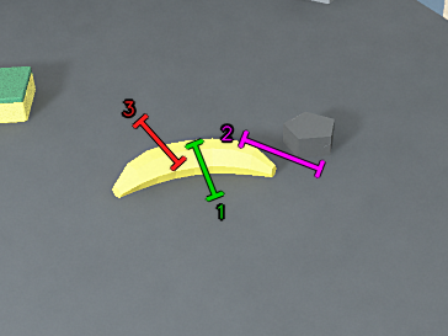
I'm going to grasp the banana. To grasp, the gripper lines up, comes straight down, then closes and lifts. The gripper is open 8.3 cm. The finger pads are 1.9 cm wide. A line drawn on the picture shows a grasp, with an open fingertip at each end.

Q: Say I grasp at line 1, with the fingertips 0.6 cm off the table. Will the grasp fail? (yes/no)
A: no
